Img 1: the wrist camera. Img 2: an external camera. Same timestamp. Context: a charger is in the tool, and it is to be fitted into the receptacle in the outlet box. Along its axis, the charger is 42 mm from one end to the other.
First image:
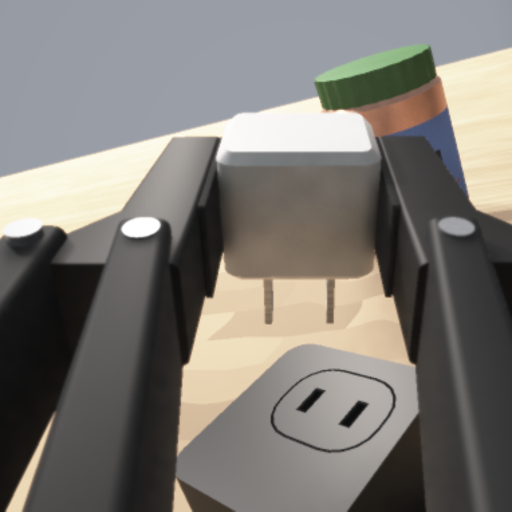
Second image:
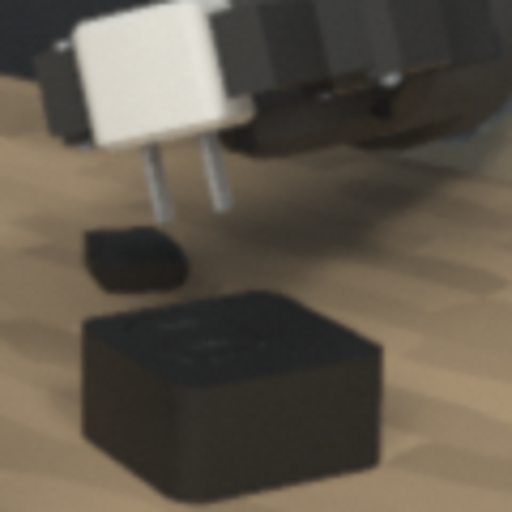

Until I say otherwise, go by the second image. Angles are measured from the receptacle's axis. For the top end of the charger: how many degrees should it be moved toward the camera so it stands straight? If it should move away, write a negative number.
+14°
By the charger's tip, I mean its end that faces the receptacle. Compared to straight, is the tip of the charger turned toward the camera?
Yes
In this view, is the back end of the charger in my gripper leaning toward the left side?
Yes
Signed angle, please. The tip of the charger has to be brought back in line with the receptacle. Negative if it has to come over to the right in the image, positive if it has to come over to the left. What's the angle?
13°
